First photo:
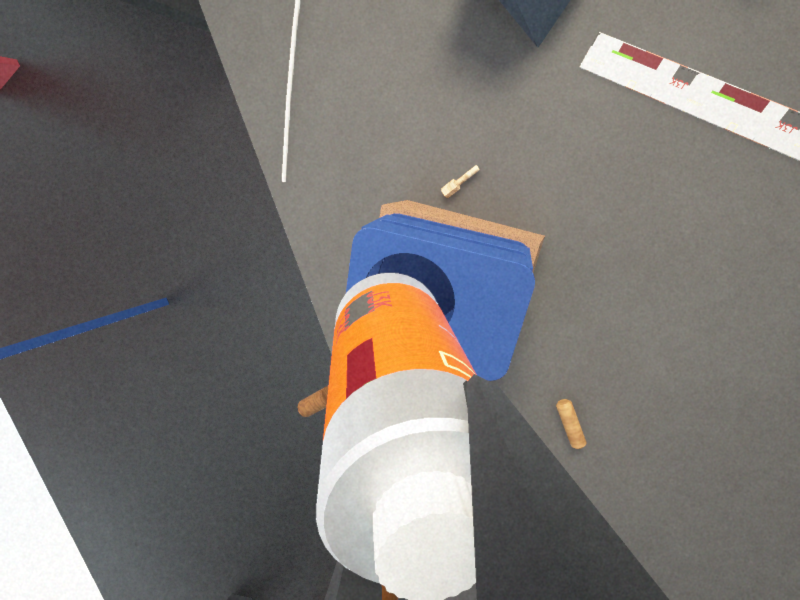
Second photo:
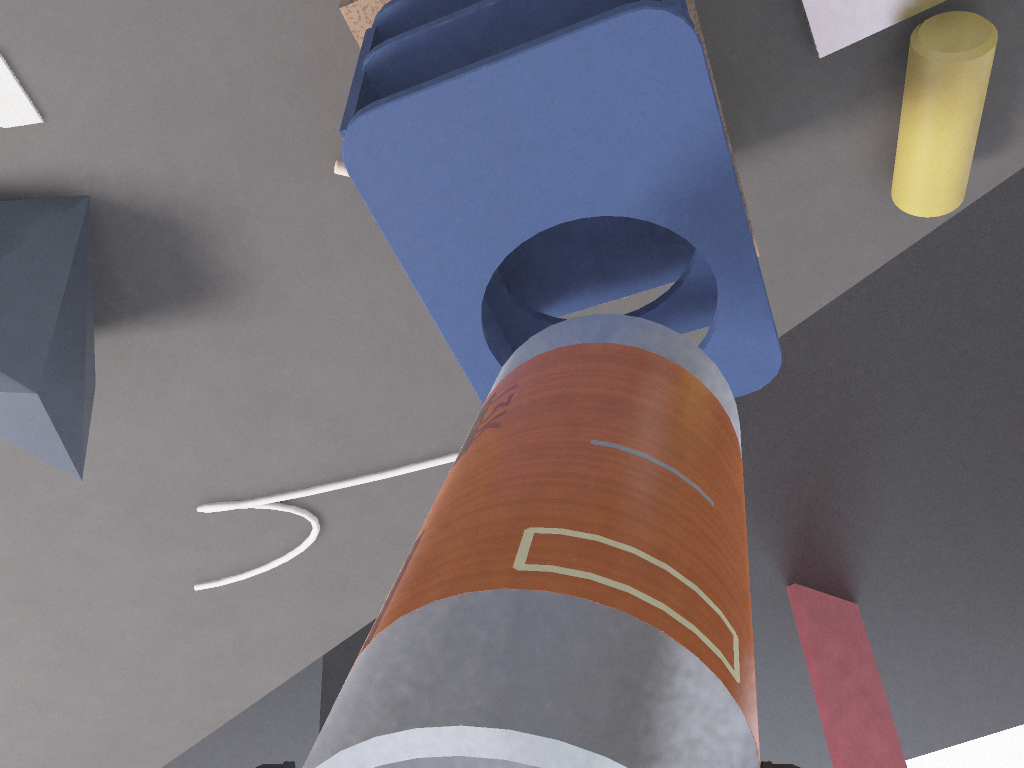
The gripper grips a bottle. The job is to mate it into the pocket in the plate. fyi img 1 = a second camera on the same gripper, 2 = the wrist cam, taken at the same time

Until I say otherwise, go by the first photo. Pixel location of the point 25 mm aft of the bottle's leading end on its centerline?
(392, 342)
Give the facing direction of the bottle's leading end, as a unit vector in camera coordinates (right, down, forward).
[-0.13, -0.33, 0.93]
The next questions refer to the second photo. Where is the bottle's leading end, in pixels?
(611, 428)
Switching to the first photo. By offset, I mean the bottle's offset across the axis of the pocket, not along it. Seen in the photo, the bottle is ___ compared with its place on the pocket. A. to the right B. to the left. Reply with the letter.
B
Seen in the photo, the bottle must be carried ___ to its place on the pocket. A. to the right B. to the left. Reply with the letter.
A
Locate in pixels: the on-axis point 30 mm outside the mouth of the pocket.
(394, 317)
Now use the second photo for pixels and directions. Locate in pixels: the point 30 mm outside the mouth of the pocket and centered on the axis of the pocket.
(608, 399)
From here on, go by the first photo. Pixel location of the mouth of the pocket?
(407, 299)
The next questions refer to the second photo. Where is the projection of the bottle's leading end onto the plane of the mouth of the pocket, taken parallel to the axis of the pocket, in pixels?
(599, 322)
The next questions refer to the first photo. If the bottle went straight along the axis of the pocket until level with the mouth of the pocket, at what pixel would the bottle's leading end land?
(405, 297)
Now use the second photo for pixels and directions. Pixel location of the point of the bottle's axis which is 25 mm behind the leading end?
(599, 484)
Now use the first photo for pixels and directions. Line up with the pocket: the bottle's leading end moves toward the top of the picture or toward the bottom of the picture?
down
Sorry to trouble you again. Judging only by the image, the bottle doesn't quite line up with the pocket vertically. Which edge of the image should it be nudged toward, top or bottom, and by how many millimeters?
Bottom, 0.8 mm
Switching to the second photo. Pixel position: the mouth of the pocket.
(599, 317)
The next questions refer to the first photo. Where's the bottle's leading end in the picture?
(388, 321)
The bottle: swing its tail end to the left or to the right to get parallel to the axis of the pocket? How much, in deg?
22° left
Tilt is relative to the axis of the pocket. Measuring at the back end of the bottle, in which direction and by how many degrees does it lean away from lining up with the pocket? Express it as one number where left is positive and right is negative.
-22°
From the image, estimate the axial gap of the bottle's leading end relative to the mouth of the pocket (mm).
37.8
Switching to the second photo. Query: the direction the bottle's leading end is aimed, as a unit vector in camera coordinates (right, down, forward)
[0.19, -0.42, 0.89]
